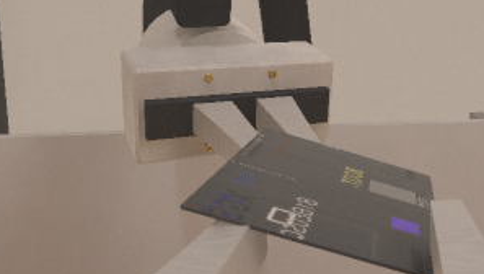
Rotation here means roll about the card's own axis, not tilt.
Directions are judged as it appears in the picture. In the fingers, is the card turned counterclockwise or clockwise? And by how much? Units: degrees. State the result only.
18 degrees clockwise
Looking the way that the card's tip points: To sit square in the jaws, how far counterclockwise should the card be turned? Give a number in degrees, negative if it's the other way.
18
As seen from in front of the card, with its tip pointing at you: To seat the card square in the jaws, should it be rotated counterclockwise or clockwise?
clockwise
